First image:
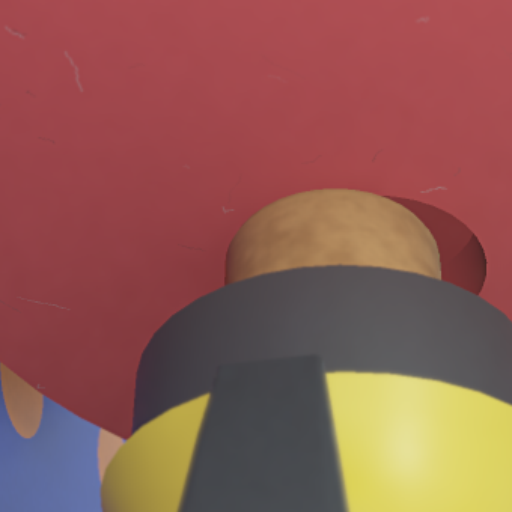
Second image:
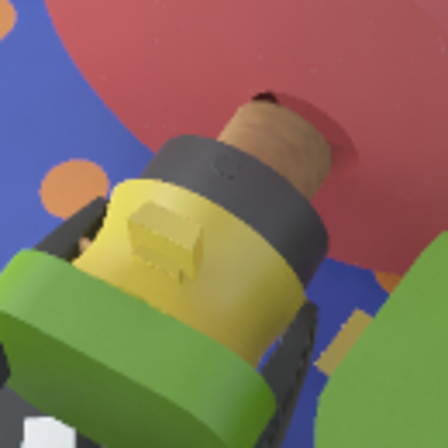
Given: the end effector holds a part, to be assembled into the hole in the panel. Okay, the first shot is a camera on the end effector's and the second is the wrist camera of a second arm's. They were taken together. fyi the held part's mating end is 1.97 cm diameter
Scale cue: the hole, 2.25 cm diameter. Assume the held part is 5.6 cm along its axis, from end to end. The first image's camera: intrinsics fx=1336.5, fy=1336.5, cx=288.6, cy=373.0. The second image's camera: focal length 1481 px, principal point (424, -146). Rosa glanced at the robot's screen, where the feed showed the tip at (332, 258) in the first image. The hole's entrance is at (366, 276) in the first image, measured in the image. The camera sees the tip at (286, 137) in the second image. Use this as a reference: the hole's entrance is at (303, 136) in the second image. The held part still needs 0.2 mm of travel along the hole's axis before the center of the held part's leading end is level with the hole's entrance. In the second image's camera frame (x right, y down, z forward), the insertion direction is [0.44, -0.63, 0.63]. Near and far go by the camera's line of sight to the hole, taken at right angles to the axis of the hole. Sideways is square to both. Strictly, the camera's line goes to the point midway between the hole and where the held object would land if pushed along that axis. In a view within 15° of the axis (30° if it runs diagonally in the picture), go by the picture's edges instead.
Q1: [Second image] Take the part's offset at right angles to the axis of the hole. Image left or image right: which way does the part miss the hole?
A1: Image left
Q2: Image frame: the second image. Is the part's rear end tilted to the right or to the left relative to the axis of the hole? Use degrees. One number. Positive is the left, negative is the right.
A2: 0
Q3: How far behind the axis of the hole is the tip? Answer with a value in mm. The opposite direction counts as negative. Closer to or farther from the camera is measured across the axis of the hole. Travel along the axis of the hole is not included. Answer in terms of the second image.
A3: +3.7
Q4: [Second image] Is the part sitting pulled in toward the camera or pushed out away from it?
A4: Pushed out away from the camera, 3.7 mm.
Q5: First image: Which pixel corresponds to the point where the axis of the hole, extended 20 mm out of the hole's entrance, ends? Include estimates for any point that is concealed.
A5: (374, 458)
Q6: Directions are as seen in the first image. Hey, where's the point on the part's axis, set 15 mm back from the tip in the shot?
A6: (335, 392)
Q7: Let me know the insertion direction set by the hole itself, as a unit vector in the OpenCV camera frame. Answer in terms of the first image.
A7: [0.00, -0.82, 0.57]
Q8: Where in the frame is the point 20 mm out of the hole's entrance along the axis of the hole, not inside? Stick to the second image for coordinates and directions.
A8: (244, 225)
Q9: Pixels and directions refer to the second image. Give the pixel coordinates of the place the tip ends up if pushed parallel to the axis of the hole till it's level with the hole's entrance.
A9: (286, 136)
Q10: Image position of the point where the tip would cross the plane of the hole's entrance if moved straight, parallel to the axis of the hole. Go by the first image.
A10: (331, 256)
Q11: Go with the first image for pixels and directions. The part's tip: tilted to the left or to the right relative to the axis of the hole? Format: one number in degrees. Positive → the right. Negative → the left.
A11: 0
